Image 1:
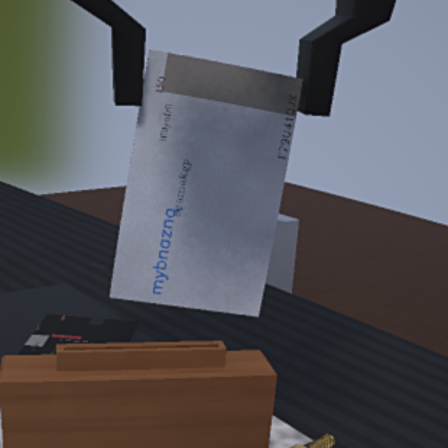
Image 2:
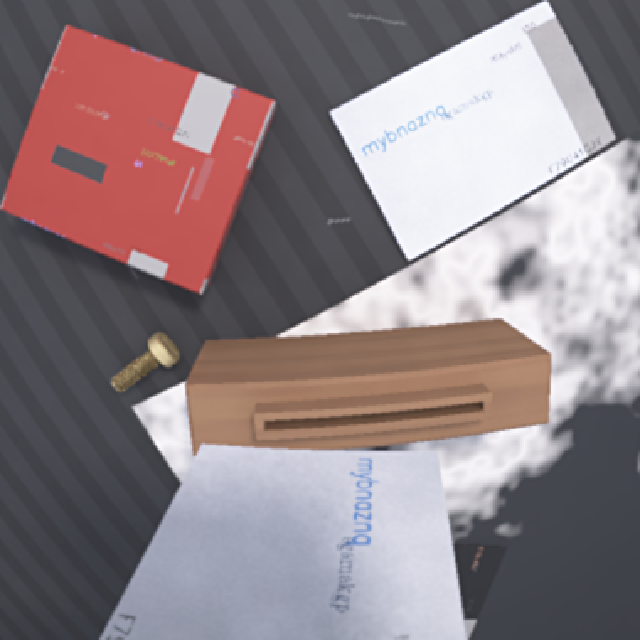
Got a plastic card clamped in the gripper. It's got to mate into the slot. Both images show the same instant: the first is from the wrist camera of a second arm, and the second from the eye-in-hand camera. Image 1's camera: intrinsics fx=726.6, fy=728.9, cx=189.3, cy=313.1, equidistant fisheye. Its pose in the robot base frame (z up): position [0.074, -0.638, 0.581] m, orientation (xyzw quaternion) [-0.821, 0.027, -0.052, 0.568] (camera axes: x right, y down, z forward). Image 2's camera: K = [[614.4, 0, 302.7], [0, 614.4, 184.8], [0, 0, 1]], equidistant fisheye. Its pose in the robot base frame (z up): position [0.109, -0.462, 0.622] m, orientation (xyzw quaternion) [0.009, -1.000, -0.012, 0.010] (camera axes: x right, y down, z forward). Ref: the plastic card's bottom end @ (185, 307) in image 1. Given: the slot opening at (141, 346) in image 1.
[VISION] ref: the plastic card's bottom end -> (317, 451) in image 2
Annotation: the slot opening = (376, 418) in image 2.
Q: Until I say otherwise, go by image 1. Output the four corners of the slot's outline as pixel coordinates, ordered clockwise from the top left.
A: (62, 346), (217, 343), (218, 346), (62, 349)

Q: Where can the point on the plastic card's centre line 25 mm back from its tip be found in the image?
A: (197, 237)

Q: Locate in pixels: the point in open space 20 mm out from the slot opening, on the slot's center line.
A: (143, 293)

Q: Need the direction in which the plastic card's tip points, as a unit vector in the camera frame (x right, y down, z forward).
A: [-0.17, 0.96, 0.24]

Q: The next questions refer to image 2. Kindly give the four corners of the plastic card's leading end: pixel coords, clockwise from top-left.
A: (208, 443), (431, 450), (430, 453), (208, 447)

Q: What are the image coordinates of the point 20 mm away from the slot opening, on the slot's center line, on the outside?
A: (388, 453)

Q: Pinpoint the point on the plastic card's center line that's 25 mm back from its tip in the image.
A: (306, 516)

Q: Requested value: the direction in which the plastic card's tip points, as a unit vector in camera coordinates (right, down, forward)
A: [0.11, -0.12, 0.99]

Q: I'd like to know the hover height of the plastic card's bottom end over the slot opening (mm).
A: 14.4

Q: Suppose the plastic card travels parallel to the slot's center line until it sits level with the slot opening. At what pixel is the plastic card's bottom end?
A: (315, 426)

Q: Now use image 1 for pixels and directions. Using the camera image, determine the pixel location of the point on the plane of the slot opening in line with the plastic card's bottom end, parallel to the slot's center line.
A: (183, 344)

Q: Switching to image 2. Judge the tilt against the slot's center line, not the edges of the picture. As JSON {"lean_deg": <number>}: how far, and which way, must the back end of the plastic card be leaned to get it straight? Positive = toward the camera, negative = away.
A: {"lean_deg": 3.9}

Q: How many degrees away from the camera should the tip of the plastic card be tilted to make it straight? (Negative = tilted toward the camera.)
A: 3.9°

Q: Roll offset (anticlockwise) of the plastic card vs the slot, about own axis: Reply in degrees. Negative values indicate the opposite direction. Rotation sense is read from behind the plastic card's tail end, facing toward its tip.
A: -2.3

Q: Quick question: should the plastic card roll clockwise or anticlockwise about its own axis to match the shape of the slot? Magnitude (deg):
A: 2.3° anticlockwise

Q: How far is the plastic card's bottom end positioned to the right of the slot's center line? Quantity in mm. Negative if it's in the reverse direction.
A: -15.2

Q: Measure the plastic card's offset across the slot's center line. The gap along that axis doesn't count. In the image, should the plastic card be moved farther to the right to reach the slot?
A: Yes

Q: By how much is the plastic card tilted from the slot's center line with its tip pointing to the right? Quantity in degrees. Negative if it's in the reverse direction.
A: +8.3

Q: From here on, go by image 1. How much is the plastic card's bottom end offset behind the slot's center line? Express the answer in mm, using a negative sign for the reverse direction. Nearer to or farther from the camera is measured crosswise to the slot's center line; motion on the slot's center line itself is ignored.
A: +3.3

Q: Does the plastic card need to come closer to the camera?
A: Yes.

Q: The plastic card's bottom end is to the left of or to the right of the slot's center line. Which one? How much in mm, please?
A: 14.9 mm right

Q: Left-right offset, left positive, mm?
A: -14.9 mm
